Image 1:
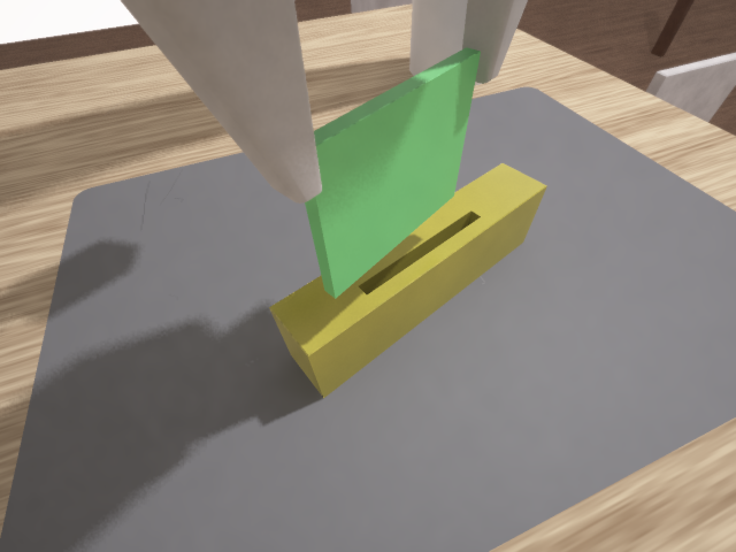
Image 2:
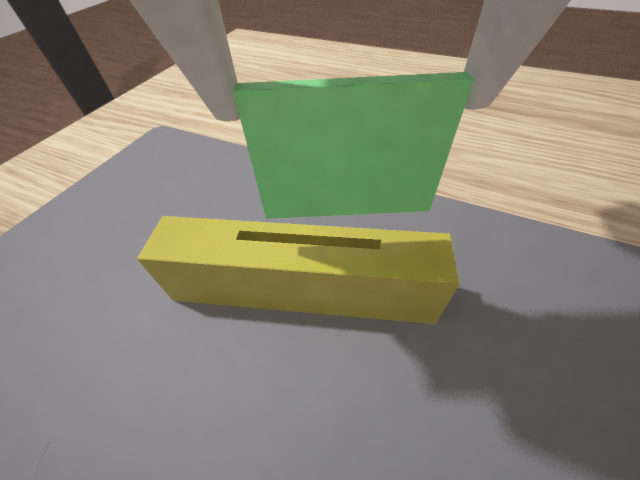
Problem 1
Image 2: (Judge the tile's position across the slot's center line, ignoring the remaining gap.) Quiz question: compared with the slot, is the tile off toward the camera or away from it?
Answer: Toward it

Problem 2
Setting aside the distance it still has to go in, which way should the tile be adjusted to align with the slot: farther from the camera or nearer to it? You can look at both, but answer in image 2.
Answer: Farther

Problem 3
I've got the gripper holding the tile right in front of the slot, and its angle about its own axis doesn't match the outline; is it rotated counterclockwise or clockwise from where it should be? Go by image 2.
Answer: It's rotated 8° counterclockwise from where it should be.

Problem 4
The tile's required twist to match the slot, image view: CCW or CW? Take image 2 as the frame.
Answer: CW

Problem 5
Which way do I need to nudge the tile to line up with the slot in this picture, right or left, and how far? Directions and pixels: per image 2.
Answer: Left, 16.3 mm
